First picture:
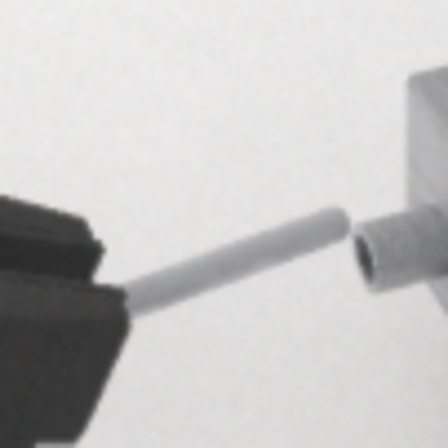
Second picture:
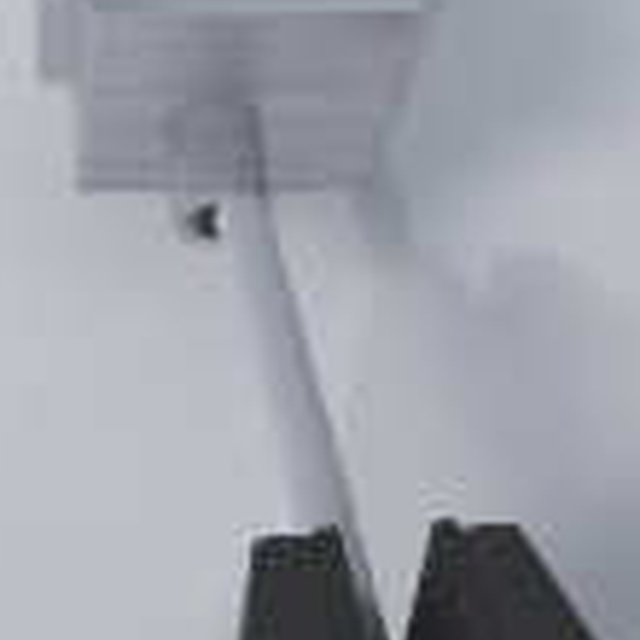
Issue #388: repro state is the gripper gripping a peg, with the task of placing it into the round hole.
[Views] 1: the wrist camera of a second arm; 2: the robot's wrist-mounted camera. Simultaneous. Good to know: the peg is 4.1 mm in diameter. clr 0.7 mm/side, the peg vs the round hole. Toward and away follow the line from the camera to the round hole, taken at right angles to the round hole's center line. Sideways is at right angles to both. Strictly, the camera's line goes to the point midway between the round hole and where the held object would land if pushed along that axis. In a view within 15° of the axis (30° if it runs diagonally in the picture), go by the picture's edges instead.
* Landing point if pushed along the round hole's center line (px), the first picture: (364, 214)
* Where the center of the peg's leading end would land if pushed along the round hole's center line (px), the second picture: (234, 174)
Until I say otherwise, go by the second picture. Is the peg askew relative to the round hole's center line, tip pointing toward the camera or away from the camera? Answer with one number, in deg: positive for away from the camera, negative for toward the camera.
-2
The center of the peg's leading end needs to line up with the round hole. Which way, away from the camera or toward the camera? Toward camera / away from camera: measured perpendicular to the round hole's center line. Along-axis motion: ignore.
Away
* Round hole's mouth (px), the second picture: (223, 220)
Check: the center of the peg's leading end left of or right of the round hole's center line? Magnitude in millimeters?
Right, 1.2 mm
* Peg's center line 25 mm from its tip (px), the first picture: (148, 293)
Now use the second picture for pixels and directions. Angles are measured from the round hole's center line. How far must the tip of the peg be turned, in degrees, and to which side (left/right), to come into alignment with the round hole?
8 degrees, right
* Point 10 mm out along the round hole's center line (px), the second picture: (235, 330)
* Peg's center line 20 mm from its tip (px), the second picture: (302, 435)
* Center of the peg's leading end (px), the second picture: (236, 196)
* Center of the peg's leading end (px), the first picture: (348, 218)
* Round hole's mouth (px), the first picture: (365, 258)
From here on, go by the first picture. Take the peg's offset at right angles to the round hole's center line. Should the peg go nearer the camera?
No
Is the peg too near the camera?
Yes
